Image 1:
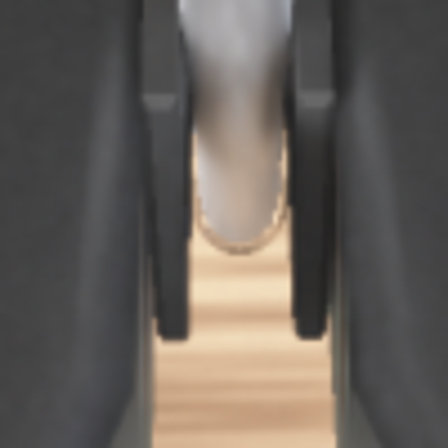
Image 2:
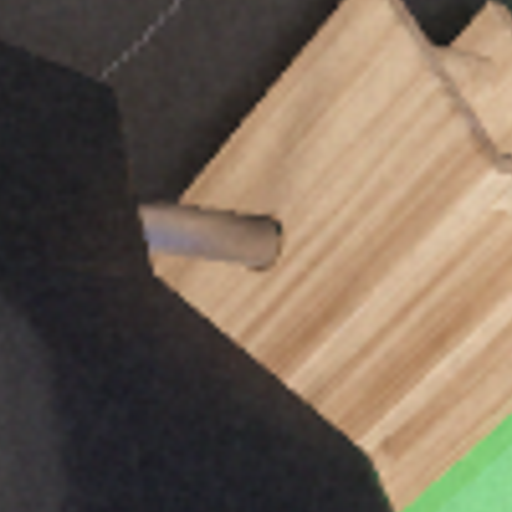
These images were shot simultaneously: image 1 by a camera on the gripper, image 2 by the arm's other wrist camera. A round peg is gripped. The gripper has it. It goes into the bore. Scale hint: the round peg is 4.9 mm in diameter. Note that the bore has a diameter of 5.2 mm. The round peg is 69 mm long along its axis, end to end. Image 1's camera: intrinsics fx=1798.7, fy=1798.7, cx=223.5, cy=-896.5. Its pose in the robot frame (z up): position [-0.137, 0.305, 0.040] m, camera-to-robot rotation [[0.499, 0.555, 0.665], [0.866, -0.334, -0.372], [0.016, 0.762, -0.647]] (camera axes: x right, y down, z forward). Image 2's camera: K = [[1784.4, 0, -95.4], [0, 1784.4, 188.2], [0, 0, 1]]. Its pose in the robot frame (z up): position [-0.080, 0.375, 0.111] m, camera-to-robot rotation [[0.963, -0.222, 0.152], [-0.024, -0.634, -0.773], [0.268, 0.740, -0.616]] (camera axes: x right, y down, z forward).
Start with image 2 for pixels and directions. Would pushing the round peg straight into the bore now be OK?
Yes. It's lined up and straight, so guide it straight in.

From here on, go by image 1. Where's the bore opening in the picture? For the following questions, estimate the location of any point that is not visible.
(239, 198)

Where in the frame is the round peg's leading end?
(239, 197)

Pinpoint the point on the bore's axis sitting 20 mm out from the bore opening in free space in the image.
(238, 130)

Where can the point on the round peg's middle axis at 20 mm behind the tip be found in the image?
(238, 130)

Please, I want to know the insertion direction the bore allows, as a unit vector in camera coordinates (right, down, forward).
[0.01, 0.65, 0.76]

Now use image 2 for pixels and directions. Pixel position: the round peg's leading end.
(260, 240)

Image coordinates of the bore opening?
(261, 241)

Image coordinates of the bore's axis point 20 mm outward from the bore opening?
(93, 218)

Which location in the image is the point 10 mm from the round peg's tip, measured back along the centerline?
(178, 229)

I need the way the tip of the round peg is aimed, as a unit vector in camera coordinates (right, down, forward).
[0.85, 0.12, 0.51]

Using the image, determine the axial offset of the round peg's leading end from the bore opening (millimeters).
0

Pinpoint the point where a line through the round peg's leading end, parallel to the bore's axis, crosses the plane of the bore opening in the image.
(261, 241)

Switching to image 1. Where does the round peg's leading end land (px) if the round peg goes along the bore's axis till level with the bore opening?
(239, 197)

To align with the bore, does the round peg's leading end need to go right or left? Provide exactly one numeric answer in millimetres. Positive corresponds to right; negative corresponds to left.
0
